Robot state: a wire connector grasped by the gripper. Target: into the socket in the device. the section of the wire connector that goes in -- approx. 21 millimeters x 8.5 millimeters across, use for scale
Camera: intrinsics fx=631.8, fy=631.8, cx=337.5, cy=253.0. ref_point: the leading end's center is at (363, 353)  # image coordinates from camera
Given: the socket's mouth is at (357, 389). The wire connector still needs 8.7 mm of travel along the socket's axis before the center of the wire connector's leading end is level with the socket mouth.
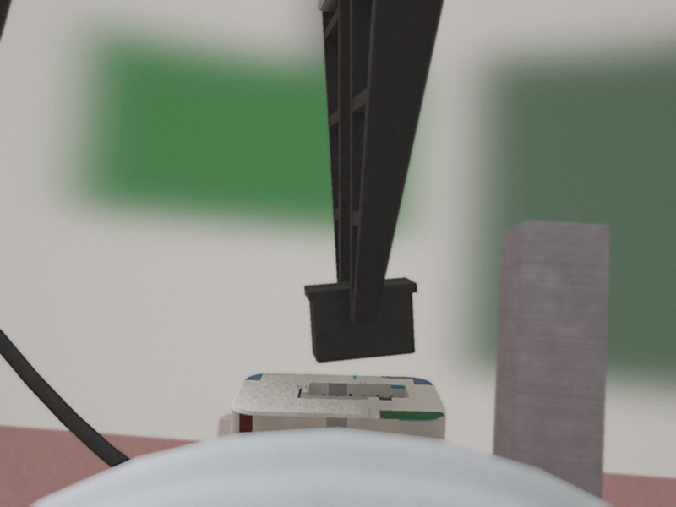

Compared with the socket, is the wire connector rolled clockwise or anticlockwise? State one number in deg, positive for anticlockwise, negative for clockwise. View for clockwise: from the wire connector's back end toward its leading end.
+10
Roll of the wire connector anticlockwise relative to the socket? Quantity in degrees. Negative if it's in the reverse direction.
+10
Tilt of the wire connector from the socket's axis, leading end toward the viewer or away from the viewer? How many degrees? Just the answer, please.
away, 1 degree
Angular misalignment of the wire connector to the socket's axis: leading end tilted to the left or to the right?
right
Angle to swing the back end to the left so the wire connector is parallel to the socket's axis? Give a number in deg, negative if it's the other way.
-5
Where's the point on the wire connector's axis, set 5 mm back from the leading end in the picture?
(361, 330)
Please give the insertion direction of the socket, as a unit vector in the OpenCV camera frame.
[-0.02, 0.99, 0.10]
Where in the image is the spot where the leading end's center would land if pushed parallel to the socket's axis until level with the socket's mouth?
(361, 393)
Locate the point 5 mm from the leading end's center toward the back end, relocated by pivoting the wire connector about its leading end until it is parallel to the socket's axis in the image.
(363, 330)
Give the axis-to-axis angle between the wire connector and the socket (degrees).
5 degrees
